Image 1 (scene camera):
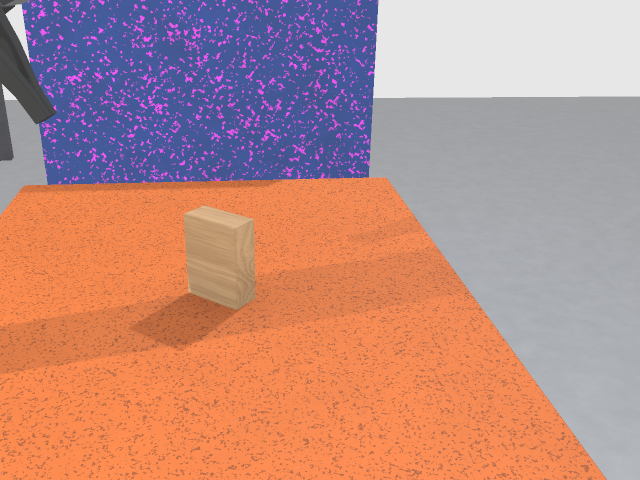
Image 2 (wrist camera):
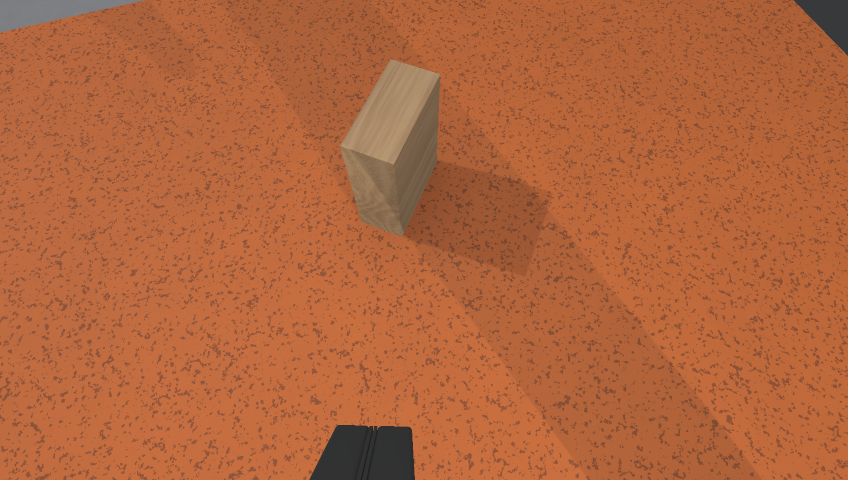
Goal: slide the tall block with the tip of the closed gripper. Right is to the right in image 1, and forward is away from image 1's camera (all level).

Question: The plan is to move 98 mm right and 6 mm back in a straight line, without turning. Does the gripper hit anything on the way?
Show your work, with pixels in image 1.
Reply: Path of the gripper's tip: [46, 118] to [154, 122]
Height above the table: 163 mm to 163 mm
Nothing is in the way.
Answer: No.
